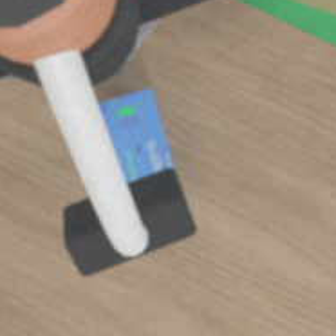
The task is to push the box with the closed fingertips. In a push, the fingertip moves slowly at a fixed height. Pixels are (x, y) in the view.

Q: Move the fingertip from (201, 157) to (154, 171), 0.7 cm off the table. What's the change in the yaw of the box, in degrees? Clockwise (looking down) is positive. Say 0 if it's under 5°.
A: 30
